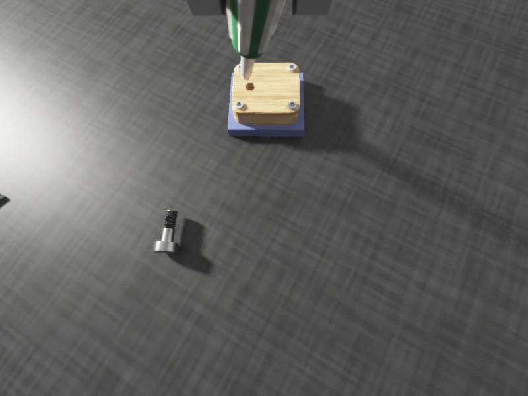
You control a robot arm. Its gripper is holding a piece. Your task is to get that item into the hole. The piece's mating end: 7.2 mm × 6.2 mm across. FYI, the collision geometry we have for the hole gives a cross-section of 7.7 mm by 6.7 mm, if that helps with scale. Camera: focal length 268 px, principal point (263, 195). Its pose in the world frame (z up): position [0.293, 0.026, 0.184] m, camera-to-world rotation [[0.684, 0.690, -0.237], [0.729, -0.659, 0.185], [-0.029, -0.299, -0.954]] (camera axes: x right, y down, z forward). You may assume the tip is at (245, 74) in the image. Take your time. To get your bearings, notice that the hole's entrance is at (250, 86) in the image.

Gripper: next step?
Tilt the piece's rear end 3° left and 32° to the far side, pivoting on its tip. Shift the piece 0.0020 m right and 0.0034 m to the far side. Then guide it straight in.
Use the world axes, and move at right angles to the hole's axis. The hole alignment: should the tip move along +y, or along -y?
+y
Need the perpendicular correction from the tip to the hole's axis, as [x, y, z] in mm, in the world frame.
[-1.6, 3.6, 0.0]
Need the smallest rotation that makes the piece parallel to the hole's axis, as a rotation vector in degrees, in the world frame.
[-17, -28, 0]
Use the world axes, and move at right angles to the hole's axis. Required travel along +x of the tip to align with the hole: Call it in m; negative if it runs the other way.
-0.0016
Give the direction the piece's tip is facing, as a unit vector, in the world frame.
[-0.46, 0.28, -0.84]
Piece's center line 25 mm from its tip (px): (247, 66)
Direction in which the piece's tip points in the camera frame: [-0.09, -0.25, 0.96]
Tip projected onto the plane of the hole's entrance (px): (248, 91)
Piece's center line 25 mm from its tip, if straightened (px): (241, 42)
